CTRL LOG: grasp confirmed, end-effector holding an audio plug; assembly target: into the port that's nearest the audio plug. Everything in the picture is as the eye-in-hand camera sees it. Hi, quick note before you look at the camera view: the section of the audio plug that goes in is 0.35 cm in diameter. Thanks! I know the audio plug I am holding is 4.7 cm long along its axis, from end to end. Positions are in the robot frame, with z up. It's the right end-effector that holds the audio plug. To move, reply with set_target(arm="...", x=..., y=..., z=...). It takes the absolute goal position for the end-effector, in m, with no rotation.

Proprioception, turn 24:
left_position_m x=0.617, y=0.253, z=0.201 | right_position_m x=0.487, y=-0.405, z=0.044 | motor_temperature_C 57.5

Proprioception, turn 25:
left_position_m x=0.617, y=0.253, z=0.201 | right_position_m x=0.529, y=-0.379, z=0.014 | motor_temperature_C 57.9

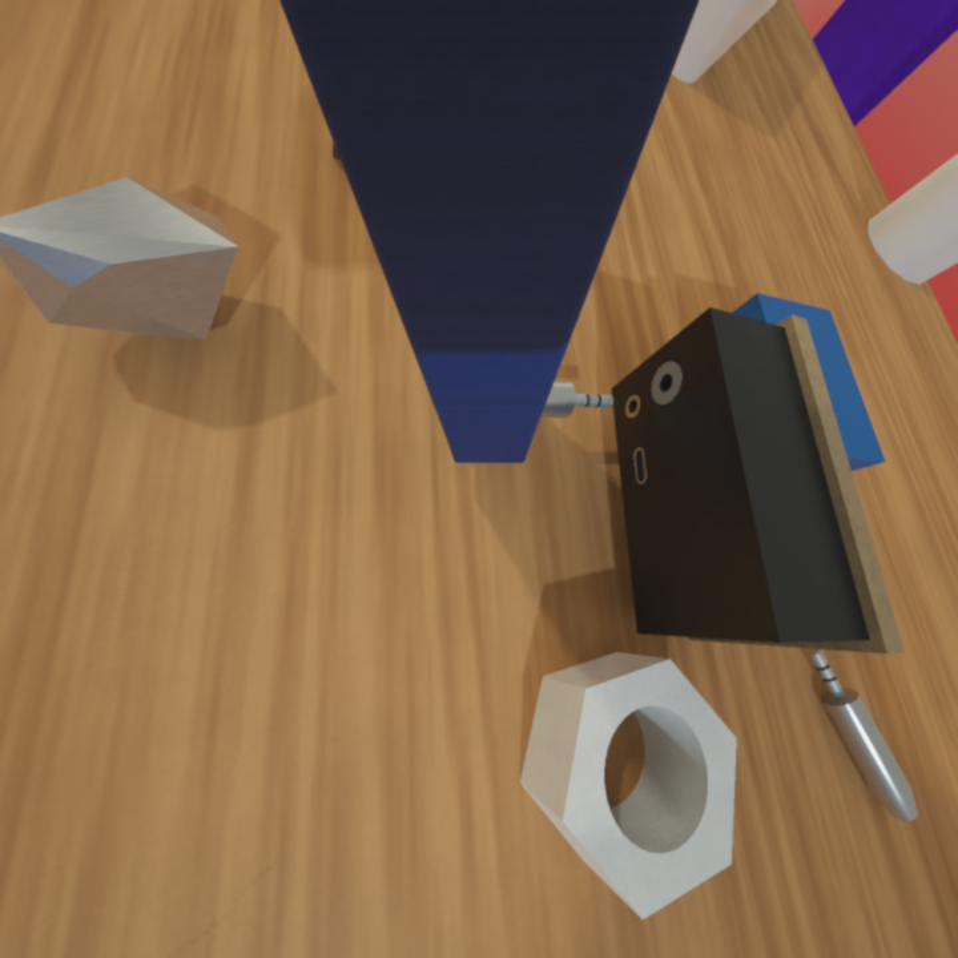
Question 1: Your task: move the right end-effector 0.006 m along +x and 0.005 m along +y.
set_target(arm="right", x=0.535, y=-0.374, z=0.014)
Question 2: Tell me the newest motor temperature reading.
57.9 C
